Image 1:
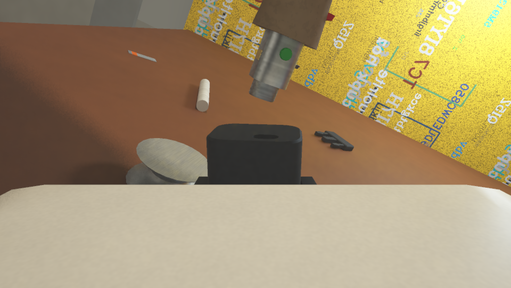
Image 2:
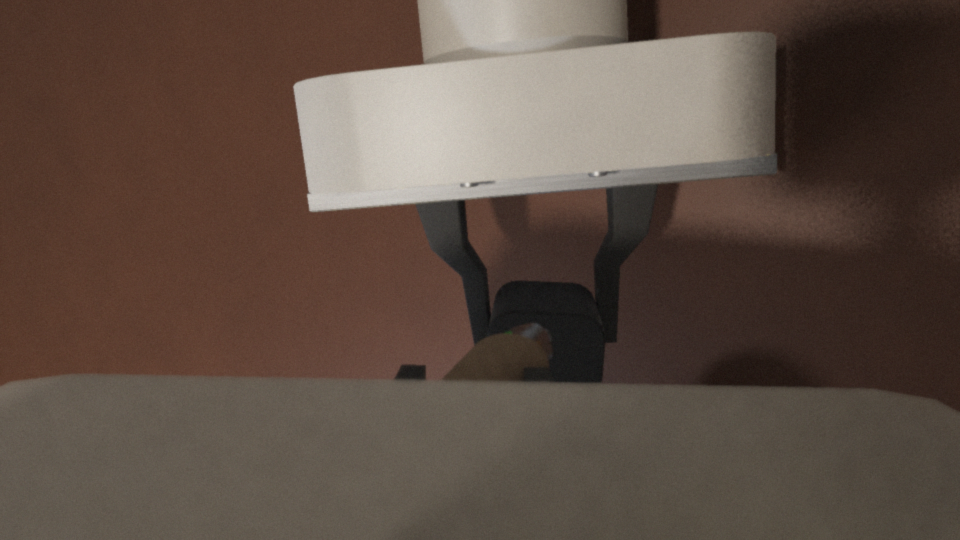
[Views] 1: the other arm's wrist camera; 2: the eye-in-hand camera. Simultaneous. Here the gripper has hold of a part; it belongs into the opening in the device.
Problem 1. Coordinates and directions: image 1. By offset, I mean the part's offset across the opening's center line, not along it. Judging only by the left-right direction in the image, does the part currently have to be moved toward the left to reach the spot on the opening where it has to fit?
No
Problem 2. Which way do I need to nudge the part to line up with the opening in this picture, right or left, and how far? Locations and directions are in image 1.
Right, 1.6 mm
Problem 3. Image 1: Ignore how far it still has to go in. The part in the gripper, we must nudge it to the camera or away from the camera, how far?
Away from the camera, 3.9 mm.
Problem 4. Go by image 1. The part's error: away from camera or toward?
Toward the camera.
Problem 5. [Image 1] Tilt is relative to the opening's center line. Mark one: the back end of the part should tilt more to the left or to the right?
left
